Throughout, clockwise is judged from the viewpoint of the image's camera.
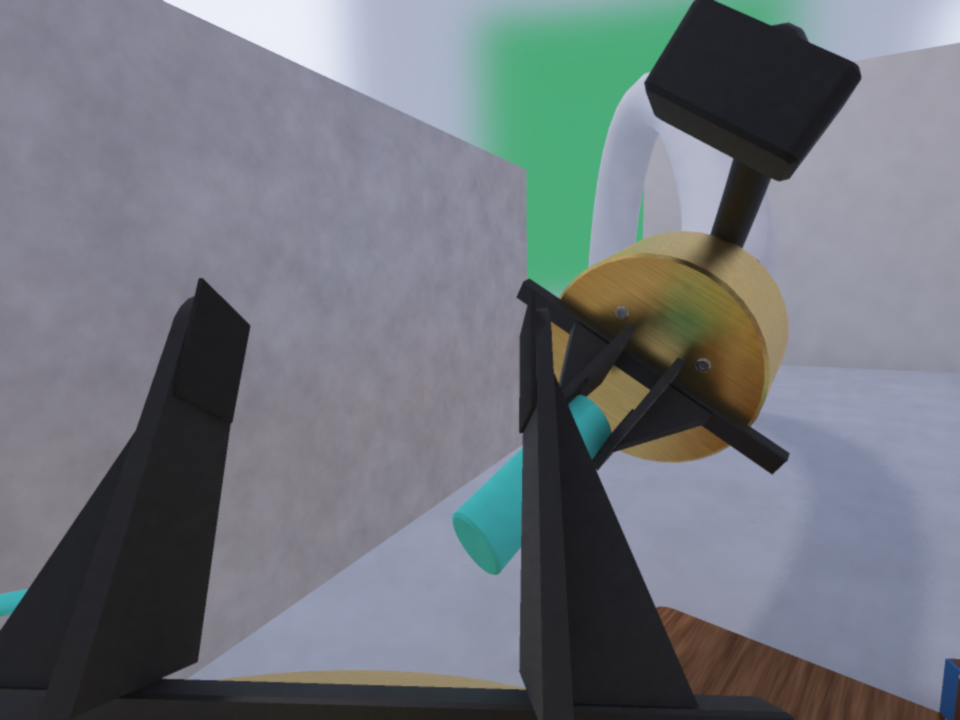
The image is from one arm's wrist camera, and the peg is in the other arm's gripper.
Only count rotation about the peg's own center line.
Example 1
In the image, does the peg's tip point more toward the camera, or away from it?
Toward
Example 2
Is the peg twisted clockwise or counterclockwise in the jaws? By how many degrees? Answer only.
Clockwise, 24.3°
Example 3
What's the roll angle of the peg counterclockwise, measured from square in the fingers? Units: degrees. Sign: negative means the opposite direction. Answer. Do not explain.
-24.3
